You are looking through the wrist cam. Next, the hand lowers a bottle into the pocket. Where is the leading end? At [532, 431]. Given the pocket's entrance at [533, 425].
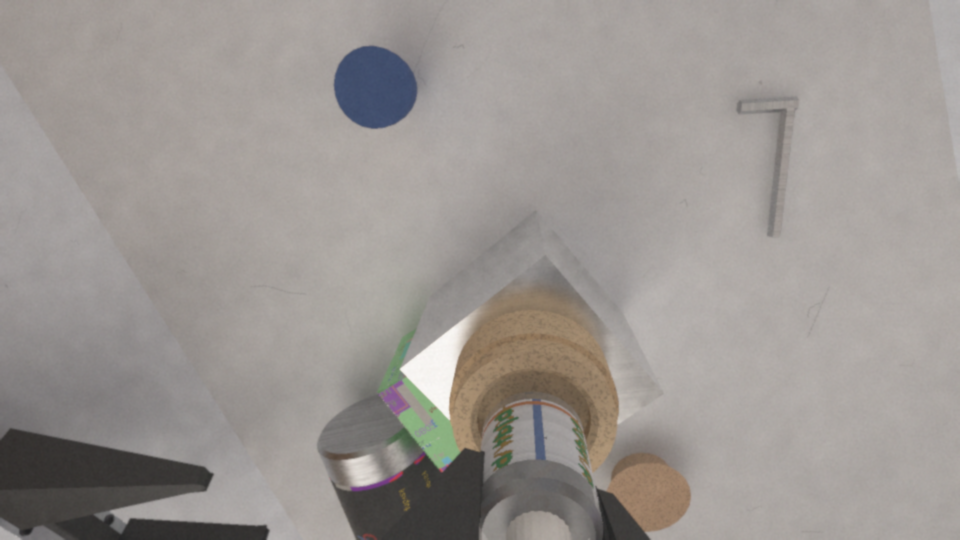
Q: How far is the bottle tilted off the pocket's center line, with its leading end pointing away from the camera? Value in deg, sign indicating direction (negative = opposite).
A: 0
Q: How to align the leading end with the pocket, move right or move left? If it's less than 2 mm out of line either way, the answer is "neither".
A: neither
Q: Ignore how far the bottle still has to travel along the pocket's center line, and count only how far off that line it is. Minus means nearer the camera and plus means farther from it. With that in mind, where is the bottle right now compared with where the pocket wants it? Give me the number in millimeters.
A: +1.2 mm
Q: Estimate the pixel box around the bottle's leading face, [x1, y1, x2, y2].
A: [489, 394, 575, 468]
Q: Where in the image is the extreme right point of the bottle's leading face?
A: [575, 430]
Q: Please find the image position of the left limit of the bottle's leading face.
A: [489, 433]
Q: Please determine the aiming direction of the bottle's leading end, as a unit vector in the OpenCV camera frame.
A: [0.06, -0.31, 0.95]
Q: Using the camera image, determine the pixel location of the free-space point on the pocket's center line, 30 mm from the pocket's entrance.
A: [538, 493]
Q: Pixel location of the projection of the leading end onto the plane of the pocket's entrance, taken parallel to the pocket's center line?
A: [532, 428]
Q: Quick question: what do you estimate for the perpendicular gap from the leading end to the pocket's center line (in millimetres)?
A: 1.3
